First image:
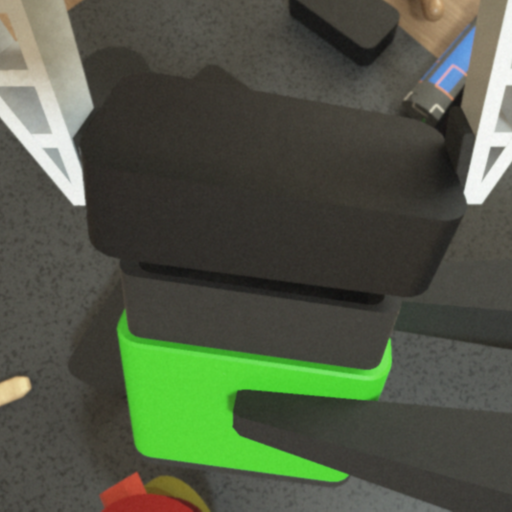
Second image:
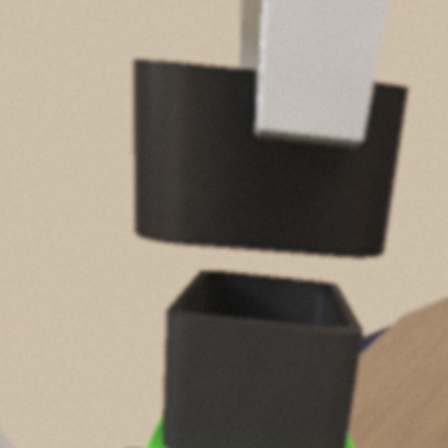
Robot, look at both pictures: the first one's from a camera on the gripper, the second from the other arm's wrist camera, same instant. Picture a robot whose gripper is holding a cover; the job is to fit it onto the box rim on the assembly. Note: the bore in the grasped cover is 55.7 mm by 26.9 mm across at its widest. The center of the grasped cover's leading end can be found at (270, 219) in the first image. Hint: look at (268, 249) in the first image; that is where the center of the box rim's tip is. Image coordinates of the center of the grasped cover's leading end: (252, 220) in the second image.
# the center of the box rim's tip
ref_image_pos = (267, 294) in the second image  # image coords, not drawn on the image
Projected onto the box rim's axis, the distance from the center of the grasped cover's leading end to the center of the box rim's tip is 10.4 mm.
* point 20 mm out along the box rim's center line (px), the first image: (277, 168)
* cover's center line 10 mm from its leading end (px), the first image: (278, 177)
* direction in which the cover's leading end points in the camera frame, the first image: [-0.19, 0.75, 0.63]
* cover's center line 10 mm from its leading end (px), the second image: (257, 145)
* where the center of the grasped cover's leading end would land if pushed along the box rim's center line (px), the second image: (247, 292)
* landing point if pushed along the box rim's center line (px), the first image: (266, 259)
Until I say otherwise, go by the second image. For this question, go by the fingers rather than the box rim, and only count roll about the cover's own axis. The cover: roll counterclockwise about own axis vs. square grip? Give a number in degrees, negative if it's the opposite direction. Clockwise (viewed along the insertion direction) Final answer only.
0
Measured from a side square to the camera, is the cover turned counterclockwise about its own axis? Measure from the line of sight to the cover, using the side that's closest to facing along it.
yes
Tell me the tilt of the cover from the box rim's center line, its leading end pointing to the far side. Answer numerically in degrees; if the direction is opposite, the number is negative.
3
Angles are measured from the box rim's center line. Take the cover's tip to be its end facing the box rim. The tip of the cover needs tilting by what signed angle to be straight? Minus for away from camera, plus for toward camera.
+3°
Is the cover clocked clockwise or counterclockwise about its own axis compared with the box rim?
counterclockwise
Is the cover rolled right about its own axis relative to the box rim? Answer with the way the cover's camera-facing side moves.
yes
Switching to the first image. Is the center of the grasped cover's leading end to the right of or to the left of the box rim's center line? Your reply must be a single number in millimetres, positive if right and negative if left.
-0.3
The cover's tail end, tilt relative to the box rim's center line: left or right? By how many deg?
right, 3 deg
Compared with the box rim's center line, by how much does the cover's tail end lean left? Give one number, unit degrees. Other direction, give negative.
-3
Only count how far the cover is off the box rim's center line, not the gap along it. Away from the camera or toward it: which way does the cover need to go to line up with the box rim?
away
